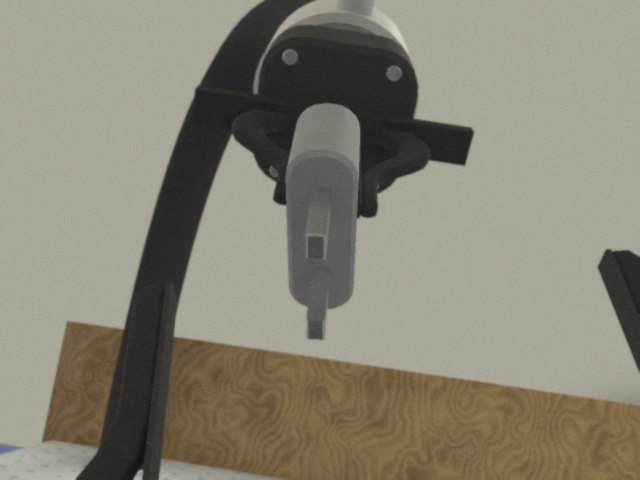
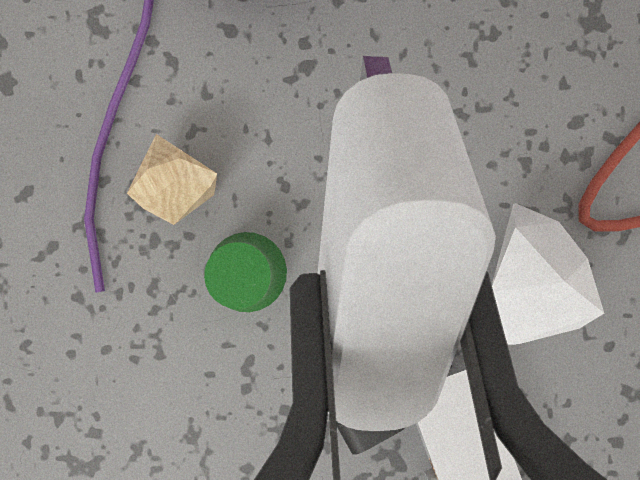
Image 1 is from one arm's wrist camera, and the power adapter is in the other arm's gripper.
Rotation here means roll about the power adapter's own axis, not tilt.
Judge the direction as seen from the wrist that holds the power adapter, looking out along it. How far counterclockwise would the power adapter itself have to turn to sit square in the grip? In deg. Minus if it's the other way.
7.4
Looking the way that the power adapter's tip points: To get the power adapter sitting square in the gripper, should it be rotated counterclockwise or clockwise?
Counterclockwise
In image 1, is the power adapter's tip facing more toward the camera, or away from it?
Toward
